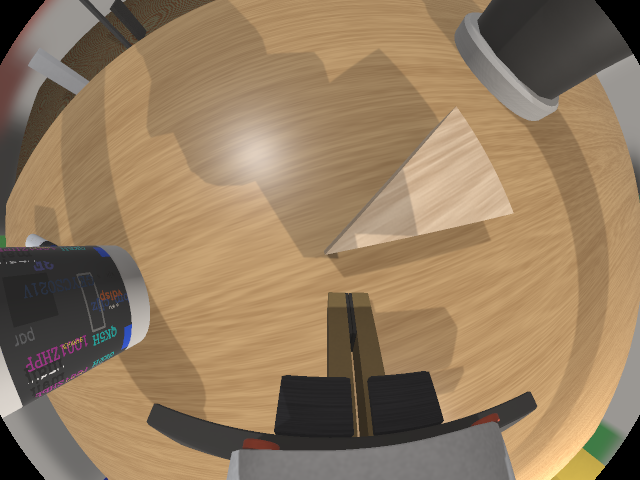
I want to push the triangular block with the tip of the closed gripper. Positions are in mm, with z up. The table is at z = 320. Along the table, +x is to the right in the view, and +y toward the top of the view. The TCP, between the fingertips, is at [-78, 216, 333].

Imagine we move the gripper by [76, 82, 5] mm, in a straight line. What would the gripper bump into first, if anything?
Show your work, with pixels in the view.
Path of the gripper's tip: [346, 303] to [499, 115]
Height above the table: 13 mm to 18 mm
After 24 mm, a finger hits the triangular block at [376, 241].
Answer: The triangular block

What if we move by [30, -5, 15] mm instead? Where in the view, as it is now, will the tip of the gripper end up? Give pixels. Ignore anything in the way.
[441, 324]
